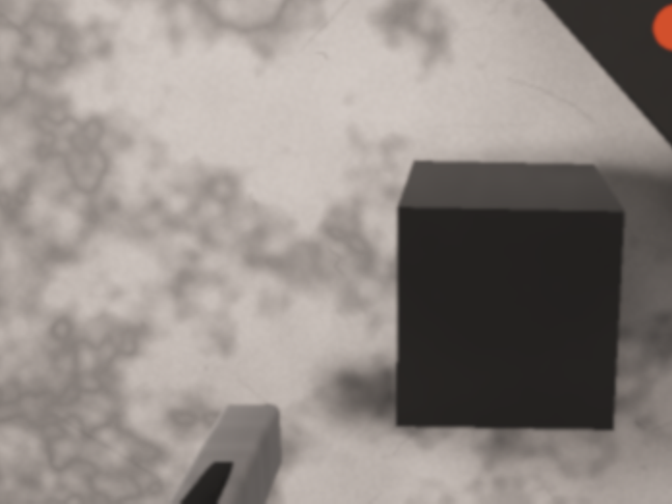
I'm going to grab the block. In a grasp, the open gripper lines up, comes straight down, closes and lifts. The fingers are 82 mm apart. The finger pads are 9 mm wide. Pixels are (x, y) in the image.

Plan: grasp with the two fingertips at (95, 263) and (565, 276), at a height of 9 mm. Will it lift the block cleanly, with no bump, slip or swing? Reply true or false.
false
